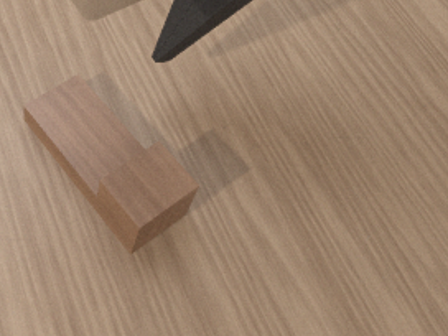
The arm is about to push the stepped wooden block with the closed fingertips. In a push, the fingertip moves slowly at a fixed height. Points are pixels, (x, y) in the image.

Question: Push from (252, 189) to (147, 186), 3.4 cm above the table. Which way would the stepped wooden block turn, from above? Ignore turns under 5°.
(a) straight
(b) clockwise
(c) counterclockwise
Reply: b
